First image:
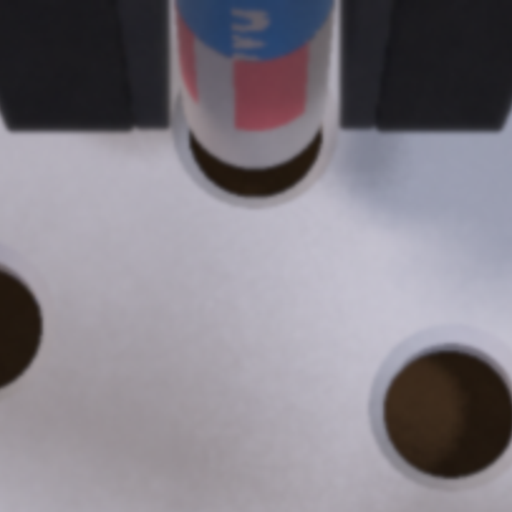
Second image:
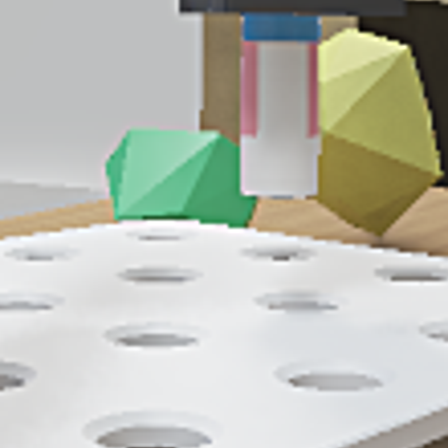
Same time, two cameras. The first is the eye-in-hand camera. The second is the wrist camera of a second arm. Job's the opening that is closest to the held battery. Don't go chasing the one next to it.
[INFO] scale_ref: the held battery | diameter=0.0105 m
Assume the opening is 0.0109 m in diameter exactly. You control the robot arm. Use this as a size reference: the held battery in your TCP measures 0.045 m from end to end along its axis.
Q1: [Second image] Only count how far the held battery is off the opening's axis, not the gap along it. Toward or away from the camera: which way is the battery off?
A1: Toward the camera
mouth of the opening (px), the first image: [255, 125]
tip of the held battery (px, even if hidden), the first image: [254, 98]
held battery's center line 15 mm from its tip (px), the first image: [254, 13]
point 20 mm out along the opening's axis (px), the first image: [255, 23]
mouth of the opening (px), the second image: [301, 300]
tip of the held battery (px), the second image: [278, 194]
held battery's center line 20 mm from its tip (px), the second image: [281, 44]
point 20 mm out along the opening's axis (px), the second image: [303, 154]
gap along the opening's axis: 14.7 mm
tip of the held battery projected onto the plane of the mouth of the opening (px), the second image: [277, 301]
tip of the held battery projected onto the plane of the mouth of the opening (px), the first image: [254, 166]
